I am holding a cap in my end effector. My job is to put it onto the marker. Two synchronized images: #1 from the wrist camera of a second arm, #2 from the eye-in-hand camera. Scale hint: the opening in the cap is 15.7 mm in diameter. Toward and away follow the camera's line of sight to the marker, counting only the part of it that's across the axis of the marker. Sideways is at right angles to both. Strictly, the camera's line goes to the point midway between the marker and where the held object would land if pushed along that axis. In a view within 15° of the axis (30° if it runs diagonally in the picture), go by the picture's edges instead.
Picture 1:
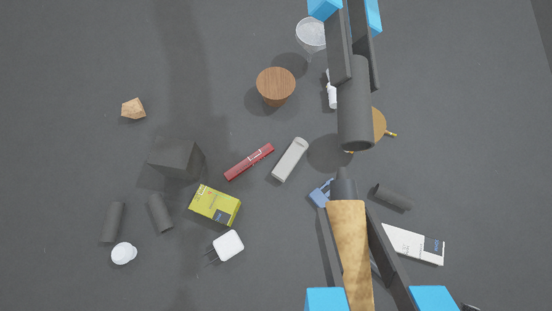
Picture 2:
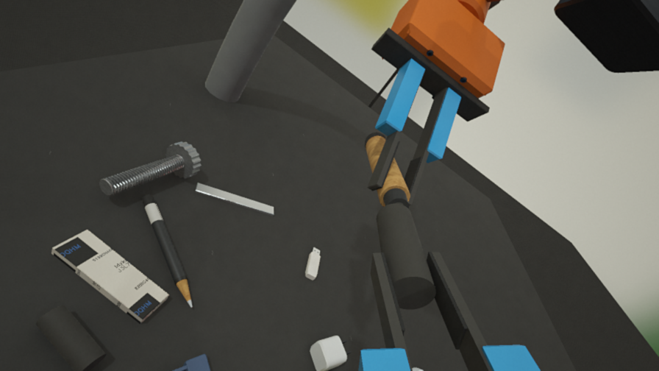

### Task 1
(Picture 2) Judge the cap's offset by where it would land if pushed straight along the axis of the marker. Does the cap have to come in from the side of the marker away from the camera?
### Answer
No
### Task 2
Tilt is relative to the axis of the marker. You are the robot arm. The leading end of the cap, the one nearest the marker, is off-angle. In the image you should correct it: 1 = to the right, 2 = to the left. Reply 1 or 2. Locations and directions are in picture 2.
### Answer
2
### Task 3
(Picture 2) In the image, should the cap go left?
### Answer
No
